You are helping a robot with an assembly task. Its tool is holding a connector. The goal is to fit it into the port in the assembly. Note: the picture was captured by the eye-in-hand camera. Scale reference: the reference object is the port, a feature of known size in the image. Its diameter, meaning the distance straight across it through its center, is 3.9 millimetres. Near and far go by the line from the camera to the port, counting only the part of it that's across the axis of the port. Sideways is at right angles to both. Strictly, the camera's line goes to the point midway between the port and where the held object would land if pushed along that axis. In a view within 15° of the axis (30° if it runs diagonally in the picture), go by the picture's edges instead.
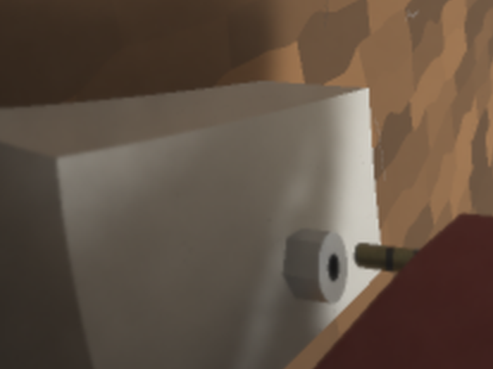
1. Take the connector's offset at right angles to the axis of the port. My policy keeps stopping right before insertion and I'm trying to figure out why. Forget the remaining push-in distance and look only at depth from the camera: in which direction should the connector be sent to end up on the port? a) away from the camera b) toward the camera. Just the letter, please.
b
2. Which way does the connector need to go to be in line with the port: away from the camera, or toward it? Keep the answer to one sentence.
It needs to go toward the camera.
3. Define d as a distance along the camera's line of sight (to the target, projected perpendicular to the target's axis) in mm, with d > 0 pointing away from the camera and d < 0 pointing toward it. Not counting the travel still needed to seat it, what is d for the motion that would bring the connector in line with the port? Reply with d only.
-1
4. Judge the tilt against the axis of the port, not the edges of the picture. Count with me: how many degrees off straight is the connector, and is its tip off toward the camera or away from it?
11 degrees, toward the camera.
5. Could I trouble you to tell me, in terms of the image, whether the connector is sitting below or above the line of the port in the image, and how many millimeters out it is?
Above, 2 mm
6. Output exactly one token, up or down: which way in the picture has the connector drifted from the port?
up
